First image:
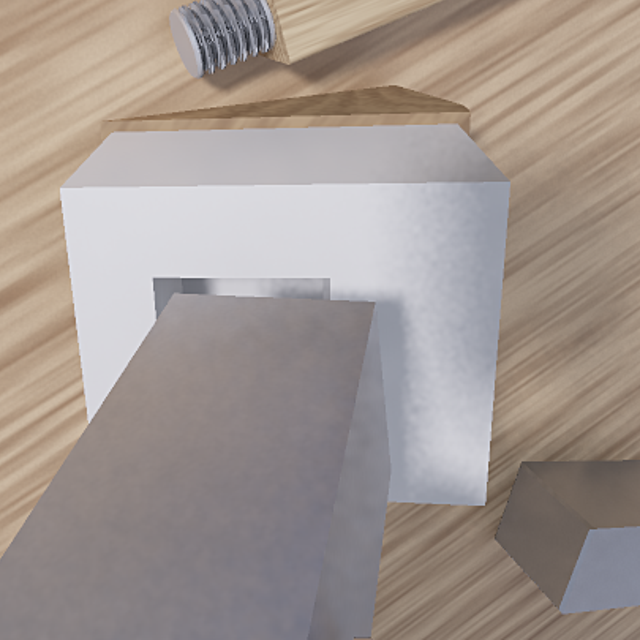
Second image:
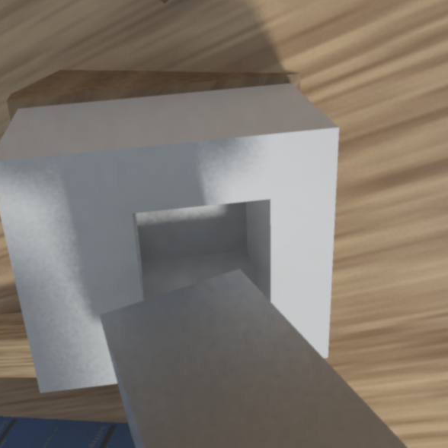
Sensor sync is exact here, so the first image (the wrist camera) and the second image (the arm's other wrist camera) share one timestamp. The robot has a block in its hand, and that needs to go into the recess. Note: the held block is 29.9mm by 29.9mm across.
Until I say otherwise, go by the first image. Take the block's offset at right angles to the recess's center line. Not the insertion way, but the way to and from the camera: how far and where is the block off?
8.8 mm too close to the camera
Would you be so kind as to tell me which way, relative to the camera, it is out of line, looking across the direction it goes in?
Toward the camera
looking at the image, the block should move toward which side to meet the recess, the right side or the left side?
the left side
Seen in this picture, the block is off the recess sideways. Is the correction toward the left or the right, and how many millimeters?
Toward the left, 6.9 mm
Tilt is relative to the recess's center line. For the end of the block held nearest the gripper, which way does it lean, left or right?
left
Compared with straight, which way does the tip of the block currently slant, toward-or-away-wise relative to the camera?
Toward the camera
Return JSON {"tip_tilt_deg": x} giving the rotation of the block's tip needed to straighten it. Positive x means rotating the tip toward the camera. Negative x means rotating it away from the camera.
{"tip_tilt_deg": -7}
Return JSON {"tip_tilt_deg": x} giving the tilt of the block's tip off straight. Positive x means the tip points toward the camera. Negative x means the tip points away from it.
{"tip_tilt_deg": 7}
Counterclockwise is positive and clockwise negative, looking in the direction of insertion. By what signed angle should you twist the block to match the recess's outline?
-5°
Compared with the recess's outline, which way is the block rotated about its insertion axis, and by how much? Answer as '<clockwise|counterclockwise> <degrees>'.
counterclockwise 5
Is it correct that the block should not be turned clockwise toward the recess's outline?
No
